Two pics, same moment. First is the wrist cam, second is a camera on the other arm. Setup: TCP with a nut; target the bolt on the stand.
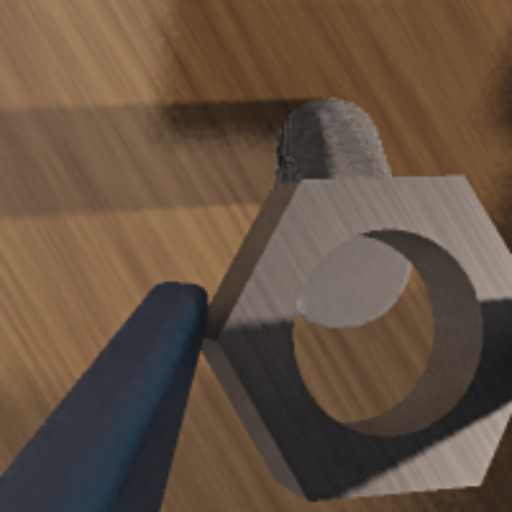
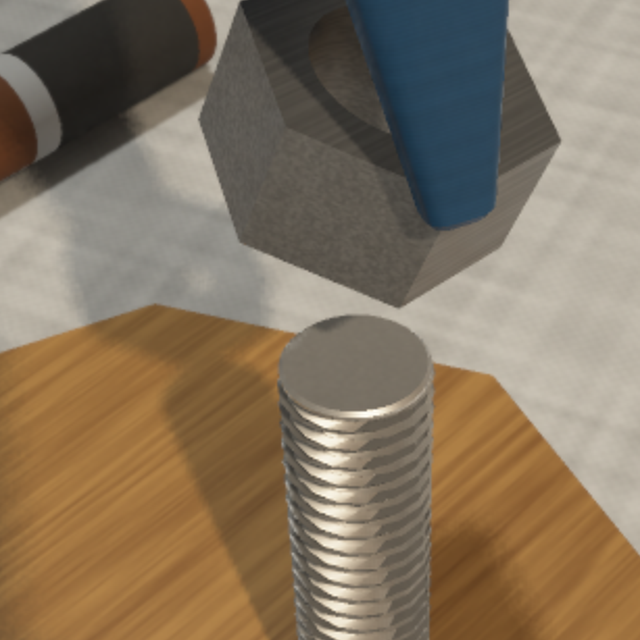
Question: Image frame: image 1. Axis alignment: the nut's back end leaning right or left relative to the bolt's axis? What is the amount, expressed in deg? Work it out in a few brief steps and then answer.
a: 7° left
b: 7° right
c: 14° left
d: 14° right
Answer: Leading end at [349, 326]
10 mm back along its center line: [378, 329]
If it were straight, that would be at [354, 366]
The difference has a component of 28.7 px right
At about 11.5 px/mm, that's 28.7 / 11.5 = 2.5 mm
Its back end leans asin(2.5 / 10) = 14° that way, so its leading end points left
Answer: d

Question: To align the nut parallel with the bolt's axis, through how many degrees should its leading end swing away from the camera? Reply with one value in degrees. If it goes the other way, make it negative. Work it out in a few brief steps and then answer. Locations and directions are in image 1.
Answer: Leading end at [349, 326]
10 mm back along its center line: [378, 329]
If it were straight, that would be at [354, 366]
The difference has a component of 30.1 px closer to the camera
At about 11.29 px/mm, that's 30.1 / 11.29 = 2.7 mm
Its back end leans asin(2.7 / 10) = 16° that way, so its leading end points farther from the camera
Answer: -16

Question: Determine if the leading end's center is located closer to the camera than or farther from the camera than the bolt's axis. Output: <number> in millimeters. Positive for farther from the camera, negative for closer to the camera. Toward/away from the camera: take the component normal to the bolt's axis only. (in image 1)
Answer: -0.1

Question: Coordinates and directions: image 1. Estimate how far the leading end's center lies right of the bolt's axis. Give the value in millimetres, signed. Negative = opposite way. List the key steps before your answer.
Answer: Leading end at [349, 326], bolt at [342, 260]
Gap along the axis ≈ 21.0 mm
Pushed straight on, it lands at [341, 260]
Its miss has a component of 1.5 px left
Scale that way ≈ 9.15 px/mm
Offset = 1.5 / 9.15 = 0.2 mm
Answer: -0.2
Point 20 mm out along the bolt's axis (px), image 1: [350, 323]
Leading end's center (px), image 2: [350, 186]
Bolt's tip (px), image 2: [355, 361]
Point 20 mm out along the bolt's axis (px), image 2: [350, 196]
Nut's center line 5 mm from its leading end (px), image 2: [368, 146]
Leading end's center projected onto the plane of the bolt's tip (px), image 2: [355, 360]
